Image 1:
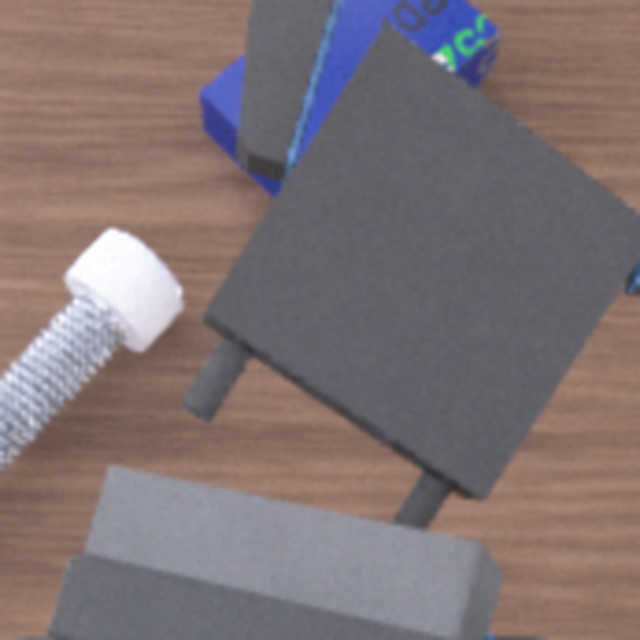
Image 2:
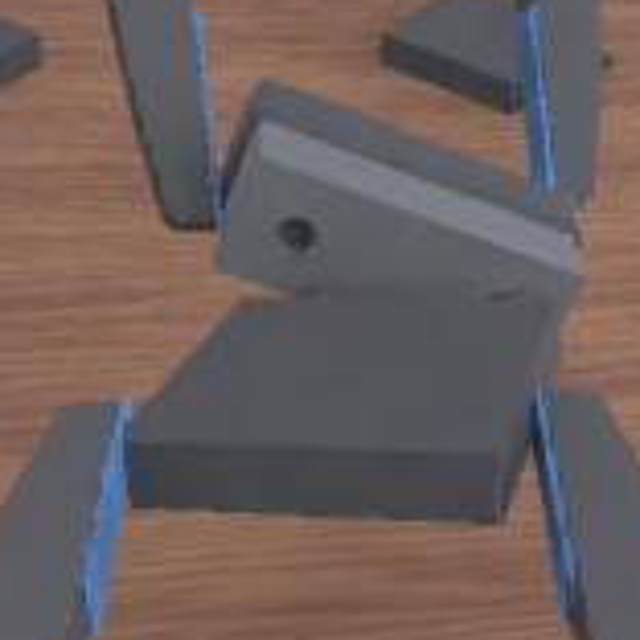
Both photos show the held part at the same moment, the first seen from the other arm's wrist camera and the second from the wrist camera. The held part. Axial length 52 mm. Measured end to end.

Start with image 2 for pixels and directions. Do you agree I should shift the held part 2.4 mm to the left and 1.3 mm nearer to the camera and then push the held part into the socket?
Not yet. Swing the held part's back end 16° to the right and 10° further from the camera, pivoting on its leading end. Twist it 30° clockwise, as seen from its back end. Then make that move, and slide it straight in.

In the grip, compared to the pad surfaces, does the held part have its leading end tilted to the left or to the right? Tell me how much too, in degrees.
16° right

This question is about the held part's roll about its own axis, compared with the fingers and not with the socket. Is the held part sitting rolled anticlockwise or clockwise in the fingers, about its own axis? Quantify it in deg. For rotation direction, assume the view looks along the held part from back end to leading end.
6° anticlockwise

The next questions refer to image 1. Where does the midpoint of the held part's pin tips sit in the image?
(297, 482)

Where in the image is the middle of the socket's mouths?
(306, 521)

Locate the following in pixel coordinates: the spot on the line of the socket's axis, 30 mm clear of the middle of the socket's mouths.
(367, 302)

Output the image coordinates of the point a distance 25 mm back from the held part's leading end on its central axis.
(401, 317)

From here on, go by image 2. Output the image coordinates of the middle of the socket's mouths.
(400, 273)

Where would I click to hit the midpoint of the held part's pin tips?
(419, 297)

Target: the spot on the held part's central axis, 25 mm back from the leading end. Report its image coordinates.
(370, 373)

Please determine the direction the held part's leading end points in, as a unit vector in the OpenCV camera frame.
[0.27, -0.47, 0.84]

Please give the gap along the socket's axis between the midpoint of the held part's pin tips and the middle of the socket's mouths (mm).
4.8

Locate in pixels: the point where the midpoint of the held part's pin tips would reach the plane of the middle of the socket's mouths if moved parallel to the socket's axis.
(417, 280)

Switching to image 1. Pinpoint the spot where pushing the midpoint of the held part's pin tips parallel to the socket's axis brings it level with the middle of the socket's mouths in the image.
(287, 516)

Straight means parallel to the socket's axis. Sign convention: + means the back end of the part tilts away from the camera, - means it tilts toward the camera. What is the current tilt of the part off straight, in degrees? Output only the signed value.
-8

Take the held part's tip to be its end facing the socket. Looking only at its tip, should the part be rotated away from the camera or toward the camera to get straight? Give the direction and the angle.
Toward the camera, 8°
